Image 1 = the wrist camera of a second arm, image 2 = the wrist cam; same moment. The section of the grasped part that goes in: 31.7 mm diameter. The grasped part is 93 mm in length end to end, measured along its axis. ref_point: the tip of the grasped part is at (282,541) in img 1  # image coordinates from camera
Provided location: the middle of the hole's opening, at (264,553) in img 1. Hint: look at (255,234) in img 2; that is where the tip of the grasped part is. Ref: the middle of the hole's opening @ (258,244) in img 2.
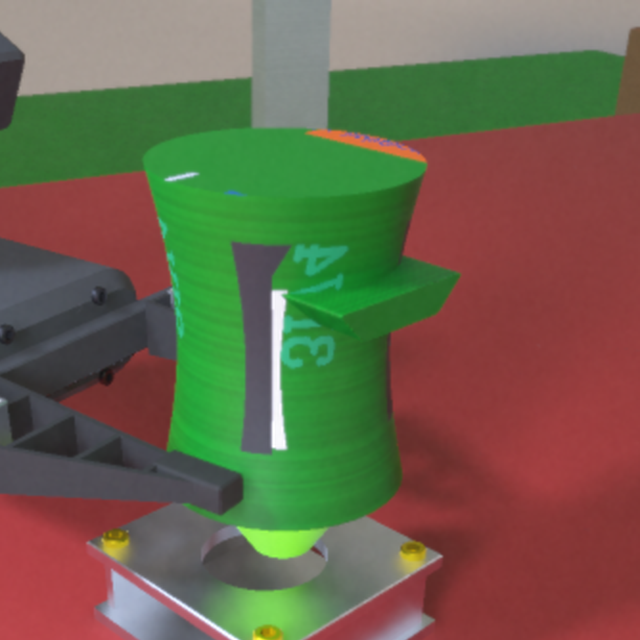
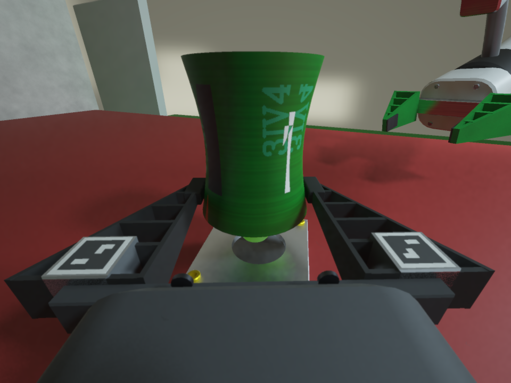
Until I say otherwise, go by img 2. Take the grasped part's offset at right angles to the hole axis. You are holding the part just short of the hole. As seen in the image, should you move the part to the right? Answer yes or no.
Yes
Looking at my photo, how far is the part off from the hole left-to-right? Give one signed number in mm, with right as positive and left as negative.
-2.1 mm
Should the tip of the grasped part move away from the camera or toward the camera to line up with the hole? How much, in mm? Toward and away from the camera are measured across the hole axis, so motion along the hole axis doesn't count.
4.2 mm toward
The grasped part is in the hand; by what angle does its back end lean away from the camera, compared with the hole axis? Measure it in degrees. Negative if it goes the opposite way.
0
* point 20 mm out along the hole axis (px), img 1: (264,485)
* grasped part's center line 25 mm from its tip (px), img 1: (283,453)
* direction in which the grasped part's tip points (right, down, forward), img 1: [-0.02, 0.83, 0.56]
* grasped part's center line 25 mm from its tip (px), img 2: (254,198)
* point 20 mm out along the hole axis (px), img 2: (258,216)
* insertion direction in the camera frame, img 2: [0.00, 0.89, 0.46]
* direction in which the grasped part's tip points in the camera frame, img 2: [0.00, 0.89, 0.46]
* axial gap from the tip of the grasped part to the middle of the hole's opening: 4.2 mm
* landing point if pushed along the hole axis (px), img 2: (255,239)
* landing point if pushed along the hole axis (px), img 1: (282,555)
